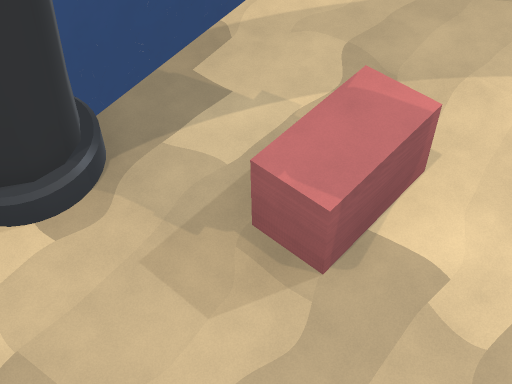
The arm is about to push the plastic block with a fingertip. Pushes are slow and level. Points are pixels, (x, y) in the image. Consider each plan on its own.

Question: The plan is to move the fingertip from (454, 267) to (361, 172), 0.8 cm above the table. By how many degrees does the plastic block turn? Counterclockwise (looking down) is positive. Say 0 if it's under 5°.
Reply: 22

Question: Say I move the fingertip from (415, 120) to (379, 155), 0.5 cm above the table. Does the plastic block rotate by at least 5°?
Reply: No

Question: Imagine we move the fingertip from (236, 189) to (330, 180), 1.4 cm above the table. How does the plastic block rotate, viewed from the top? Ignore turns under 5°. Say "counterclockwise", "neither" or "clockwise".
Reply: counterclockwise

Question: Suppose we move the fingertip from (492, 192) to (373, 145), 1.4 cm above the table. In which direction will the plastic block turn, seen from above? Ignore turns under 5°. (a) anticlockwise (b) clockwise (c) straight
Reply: a

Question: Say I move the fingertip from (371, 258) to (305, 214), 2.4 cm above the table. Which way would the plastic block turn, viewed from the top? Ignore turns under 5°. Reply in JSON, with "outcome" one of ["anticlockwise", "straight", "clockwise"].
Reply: {"outcome": "clockwise"}

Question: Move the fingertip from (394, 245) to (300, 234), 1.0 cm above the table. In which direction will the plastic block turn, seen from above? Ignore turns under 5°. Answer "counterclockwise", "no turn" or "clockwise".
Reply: clockwise

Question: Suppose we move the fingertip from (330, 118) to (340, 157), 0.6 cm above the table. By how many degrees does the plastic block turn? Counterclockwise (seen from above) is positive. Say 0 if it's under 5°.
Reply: -12

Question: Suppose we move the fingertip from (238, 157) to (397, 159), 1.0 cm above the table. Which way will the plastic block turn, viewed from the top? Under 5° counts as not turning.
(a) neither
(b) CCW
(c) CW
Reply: c
